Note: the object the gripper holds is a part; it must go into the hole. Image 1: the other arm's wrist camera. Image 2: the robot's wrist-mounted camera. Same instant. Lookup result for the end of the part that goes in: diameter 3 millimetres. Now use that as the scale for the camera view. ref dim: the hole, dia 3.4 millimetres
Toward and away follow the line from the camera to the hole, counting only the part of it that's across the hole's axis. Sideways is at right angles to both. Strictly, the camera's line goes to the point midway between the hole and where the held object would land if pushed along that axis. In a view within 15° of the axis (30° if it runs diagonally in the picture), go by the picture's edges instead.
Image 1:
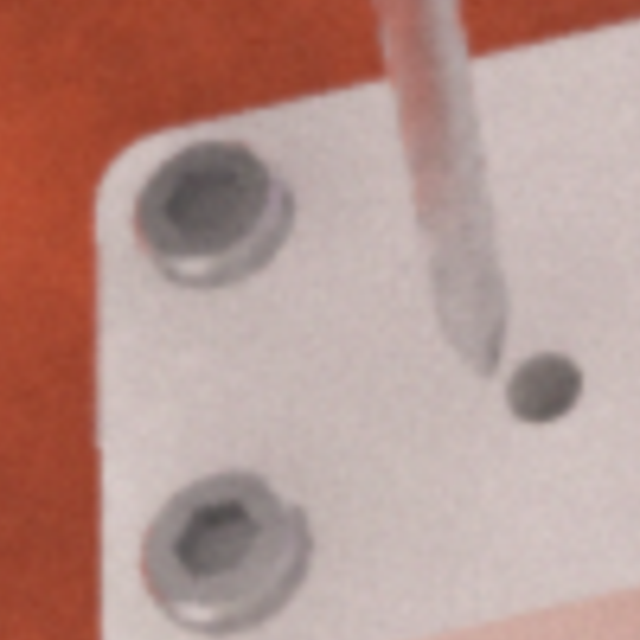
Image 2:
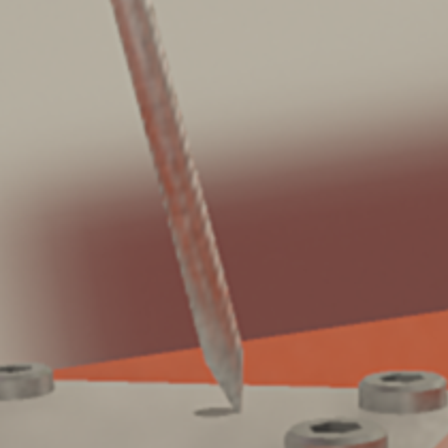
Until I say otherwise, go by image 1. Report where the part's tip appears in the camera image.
[486, 380]

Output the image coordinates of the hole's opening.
[544, 388]

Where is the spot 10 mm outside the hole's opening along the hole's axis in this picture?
[476, 273]

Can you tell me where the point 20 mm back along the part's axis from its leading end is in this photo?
[432, 91]

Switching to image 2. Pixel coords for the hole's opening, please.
[215, 412]

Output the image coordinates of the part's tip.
[239, 413]

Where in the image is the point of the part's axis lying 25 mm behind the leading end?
[154, 91]

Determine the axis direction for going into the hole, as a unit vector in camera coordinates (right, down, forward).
[0.06, 1.00, 0.06]

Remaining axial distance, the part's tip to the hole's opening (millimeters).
0.2 mm

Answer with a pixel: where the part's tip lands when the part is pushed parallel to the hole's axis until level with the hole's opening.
[239, 415]

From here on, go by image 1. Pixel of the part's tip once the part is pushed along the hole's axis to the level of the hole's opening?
[487, 382]

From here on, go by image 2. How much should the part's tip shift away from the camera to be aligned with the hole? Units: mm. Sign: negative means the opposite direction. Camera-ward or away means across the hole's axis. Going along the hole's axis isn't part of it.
1.7

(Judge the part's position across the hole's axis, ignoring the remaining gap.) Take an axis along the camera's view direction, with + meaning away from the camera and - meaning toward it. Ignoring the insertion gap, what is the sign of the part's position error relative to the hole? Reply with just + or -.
-

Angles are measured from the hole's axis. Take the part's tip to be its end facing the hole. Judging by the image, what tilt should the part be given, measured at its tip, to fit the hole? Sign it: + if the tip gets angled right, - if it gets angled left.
-11°

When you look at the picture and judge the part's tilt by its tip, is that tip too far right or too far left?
The tip is too far right.

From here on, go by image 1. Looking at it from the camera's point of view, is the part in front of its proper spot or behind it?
behind

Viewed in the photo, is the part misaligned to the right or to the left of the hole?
Left

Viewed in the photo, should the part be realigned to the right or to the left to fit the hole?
Right
